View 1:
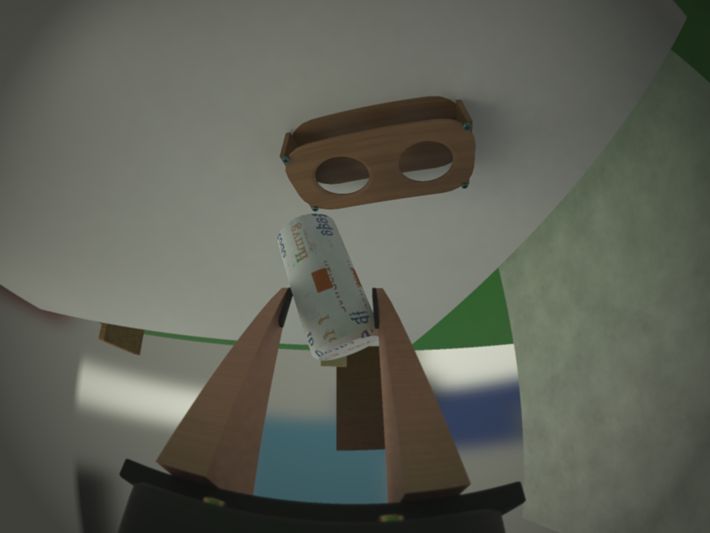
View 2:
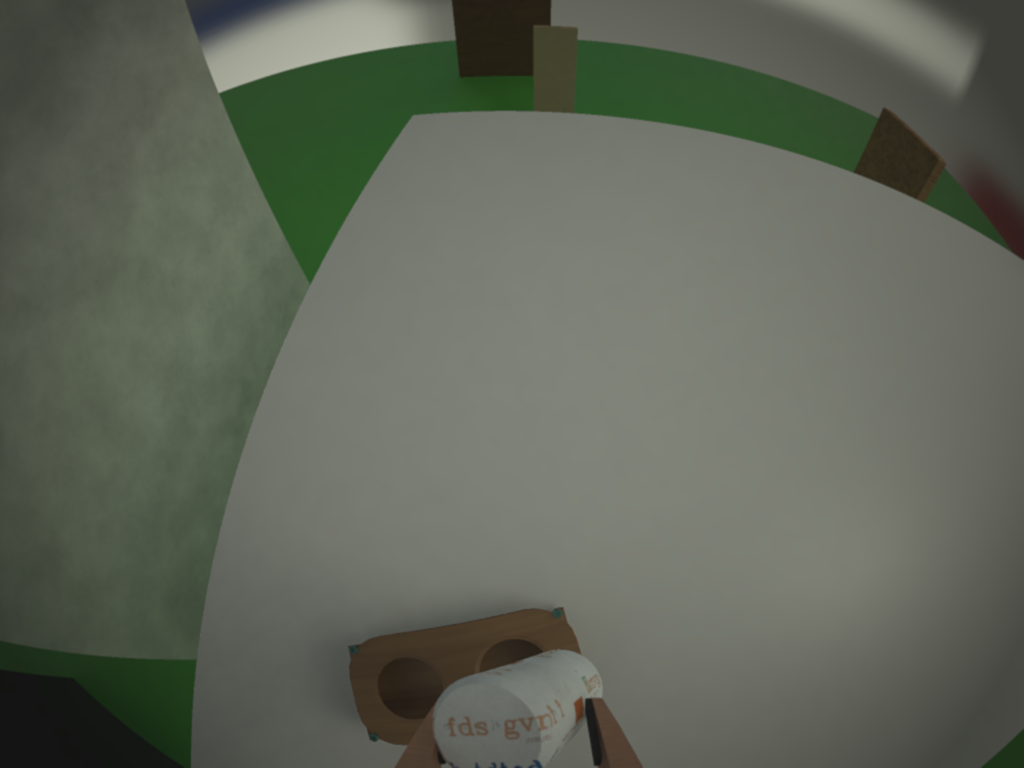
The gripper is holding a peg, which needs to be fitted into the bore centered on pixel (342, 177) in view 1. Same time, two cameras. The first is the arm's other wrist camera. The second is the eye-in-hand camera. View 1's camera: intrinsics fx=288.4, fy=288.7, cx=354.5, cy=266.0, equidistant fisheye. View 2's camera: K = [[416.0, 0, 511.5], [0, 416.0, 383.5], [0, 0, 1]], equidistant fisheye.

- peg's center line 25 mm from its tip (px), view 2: (539, 703)
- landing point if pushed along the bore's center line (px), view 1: (312, 178)
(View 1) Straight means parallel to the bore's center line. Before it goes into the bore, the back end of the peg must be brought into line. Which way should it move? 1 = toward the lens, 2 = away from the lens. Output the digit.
2
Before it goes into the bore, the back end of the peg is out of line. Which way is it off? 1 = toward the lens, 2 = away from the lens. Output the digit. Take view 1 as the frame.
1
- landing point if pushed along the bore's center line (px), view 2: (554, 672)
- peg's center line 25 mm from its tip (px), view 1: (320, 273)
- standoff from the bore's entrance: 38 mm
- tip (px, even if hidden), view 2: (561, 688)
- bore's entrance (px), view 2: (514, 671)
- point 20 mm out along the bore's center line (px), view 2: (513, 679)
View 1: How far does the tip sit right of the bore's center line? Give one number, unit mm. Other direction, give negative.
-17
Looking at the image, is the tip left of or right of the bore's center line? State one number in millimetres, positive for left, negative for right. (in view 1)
17
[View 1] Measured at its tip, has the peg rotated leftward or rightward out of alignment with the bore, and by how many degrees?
Leftward, 20°
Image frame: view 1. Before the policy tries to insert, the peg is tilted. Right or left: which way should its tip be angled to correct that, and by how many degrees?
Right, 20 degrees
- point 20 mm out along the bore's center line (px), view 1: (341, 204)
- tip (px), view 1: (306, 231)
